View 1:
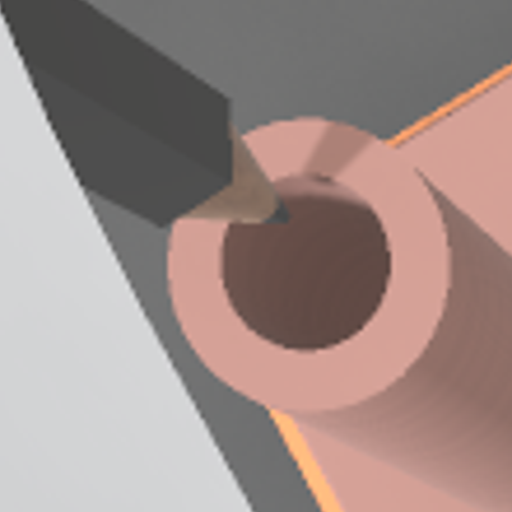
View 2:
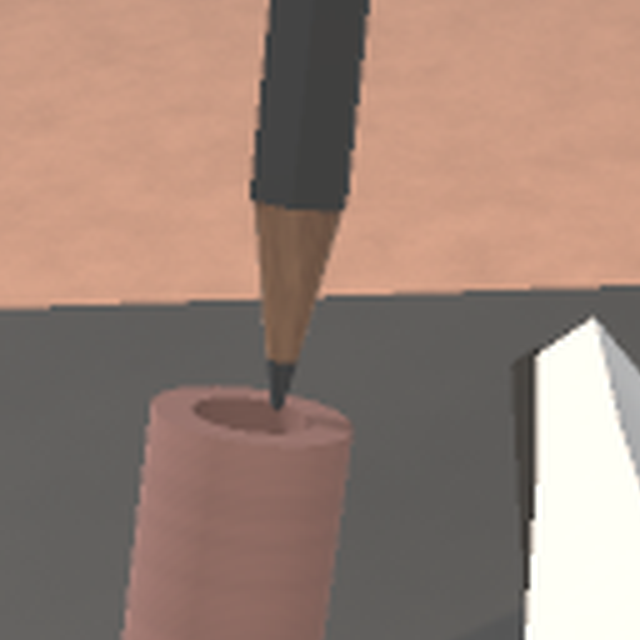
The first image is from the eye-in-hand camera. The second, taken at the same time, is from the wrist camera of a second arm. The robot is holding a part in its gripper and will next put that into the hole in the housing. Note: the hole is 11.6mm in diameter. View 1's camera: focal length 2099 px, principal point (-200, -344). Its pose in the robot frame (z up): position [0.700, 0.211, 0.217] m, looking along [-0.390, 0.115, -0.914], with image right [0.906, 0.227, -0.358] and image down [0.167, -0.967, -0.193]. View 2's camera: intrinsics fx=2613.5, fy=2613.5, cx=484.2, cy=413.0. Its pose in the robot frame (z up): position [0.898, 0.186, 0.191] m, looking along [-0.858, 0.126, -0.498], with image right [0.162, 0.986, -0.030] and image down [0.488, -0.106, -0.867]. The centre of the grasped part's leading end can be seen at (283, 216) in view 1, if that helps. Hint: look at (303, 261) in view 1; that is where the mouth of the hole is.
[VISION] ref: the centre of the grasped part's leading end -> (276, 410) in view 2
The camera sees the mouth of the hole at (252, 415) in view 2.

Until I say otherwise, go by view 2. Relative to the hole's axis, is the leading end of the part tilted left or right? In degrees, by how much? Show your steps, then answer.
Leading end at (276, 410)
30 mm back along its center line: (310, 97)
If it were straight, that would be at (318, 99)
The difference has a component of 8.8 px left
At about 10.83 px/mm, that's 8.8 / 10.83 = 0.8 mm
Its back end leans asin(0.8 / 30) = 2° that way, so its leading end points right
=> Right, 2°
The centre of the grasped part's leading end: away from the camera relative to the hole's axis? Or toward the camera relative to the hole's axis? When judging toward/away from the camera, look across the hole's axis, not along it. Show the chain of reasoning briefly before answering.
View 2: leading end at (276, 410), hole at (252, 415)
View 1: leading end at (283, 216), hole at (303, 261)
Let g be the gap along the axis, d the offset away from view 2's camera, and s the offset to the right in view 2
s ≈ 2.2 mm
In view 2 it looks 0.8 mm out along the axis: 0.96 g + 0.27 d = 0.8
In view 1 it looks 2.6 mm out along the axis: 0.35 g + 0.92 d + 0.17 s = 2.6
Solving: g = 0.2 mm, d = 2.4 mm
=> Away
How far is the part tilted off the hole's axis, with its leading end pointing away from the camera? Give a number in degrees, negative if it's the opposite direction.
-2
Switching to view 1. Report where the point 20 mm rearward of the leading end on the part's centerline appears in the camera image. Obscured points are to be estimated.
(164, 145)
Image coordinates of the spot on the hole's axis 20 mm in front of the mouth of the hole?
(199, 190)
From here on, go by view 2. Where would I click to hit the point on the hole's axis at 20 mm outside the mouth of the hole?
(280, 208)
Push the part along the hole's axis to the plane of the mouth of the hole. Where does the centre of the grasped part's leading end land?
(276, 411)
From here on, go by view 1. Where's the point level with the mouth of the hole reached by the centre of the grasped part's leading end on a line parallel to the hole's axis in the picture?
(284, 216)
